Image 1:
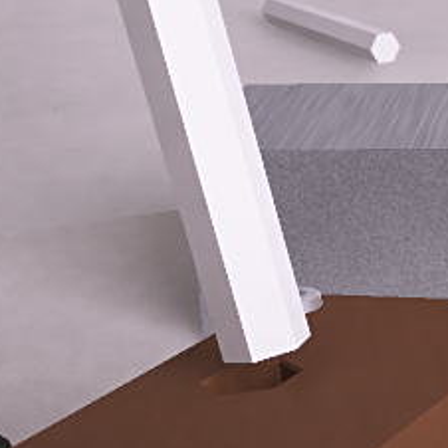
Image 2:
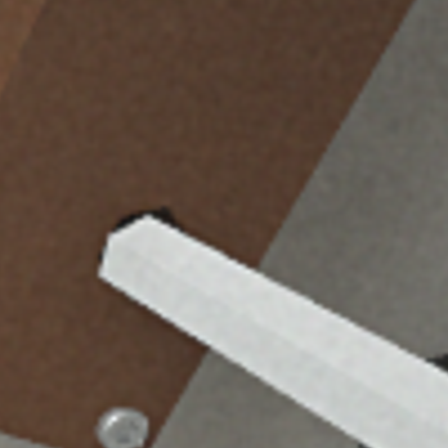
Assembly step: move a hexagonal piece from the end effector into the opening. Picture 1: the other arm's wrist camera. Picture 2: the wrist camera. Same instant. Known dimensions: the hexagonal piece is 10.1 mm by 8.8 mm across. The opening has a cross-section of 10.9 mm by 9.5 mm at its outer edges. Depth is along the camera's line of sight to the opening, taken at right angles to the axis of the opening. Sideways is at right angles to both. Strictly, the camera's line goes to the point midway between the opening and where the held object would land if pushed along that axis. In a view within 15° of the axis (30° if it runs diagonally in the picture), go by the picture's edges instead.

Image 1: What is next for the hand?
Tilt the hexagonal piece's back end 5.6° right and 5.1° toward the camera, pivoting on its leading end. Twist it 17.2° clockwise, as seen from its back end. Shift the hexagonal piece 2.3 mm left and 1.1 mm away from the camera. Then push it straight in.
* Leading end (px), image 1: [267, 348]
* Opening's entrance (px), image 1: [251, 376]
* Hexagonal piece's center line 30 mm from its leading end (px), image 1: [191, 83]
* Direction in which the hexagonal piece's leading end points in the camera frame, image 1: [0.23, 0.94, 0.26]
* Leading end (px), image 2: [138, 255]
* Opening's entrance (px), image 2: [146, 249]
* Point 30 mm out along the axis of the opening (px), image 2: [284, 333]
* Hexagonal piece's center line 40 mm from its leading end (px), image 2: [383, 397]
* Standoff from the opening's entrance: 3.2 mm
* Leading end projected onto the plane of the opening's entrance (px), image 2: [125, 247]
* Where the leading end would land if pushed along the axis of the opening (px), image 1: [272, 375]
